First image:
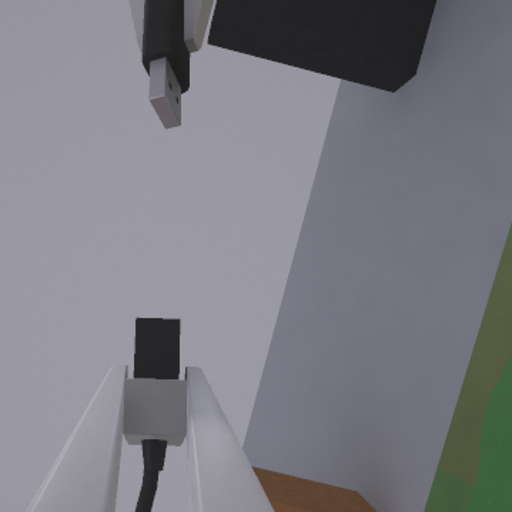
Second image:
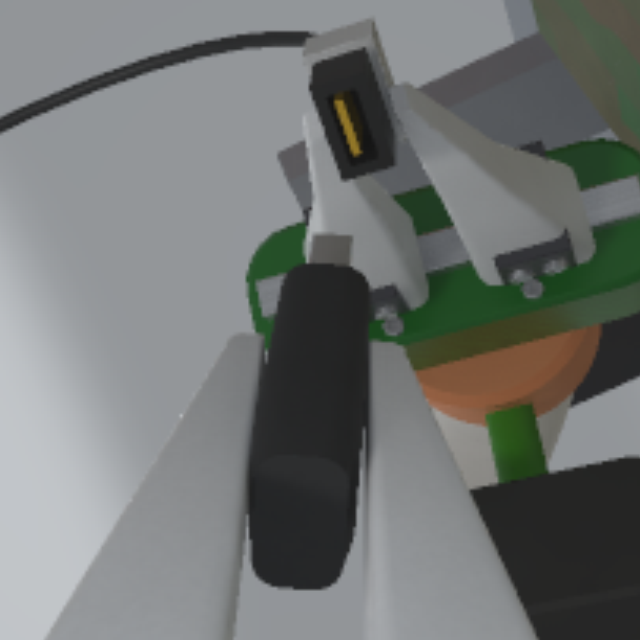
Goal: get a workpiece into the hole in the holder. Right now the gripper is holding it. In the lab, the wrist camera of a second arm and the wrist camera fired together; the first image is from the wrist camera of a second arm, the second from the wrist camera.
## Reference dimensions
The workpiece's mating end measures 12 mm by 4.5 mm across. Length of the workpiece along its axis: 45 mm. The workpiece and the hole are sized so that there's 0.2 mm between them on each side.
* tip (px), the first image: [165, 113]
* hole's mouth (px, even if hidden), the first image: [157, 330]
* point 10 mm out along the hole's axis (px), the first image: [159, 287]
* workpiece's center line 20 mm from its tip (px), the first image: [166, 51]
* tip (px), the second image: [329, 281]
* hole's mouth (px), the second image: [353, 127]
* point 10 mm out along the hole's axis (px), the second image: [351, 151]
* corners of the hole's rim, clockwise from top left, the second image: [325, 97], [355, 87], [379, 158], [350, 166]
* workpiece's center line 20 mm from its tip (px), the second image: [318, 369]
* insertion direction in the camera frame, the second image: [0.05, -0.46, 0.89]
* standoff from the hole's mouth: 59 mm
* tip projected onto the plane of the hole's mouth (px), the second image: [346, 104]
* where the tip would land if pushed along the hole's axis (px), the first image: [158, 335]

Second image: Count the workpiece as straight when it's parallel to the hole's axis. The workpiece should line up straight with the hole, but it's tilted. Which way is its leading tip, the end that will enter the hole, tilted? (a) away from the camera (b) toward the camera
a

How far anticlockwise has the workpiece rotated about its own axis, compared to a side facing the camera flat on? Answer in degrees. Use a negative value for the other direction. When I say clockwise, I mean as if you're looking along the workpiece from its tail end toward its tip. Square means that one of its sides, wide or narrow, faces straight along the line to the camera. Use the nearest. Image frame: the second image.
3

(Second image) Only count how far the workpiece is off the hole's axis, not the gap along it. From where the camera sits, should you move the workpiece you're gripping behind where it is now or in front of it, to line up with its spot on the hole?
Behind

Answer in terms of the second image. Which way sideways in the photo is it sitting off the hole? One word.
left

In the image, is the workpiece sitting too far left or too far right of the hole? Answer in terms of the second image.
Left

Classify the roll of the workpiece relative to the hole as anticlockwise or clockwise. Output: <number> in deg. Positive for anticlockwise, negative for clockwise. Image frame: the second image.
-22

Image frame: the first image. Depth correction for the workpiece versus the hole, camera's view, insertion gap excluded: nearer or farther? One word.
nearer

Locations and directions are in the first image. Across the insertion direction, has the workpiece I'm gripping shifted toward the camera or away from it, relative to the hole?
It has shifted away from the camera.

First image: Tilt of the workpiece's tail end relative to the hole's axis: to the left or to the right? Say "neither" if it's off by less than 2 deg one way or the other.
neither

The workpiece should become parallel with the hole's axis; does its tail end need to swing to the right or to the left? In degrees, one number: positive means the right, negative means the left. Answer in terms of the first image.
0
